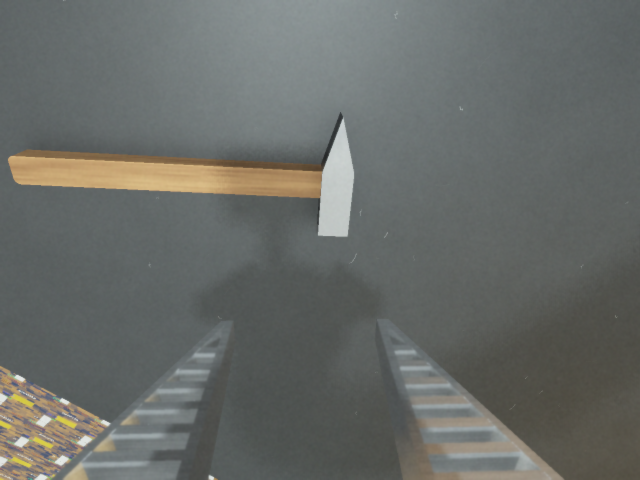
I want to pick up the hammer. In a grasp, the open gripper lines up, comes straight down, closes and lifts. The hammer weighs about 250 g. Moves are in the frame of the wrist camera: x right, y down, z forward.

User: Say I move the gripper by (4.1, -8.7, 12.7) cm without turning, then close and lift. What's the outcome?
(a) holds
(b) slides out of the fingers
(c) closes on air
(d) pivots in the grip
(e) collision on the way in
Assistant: e
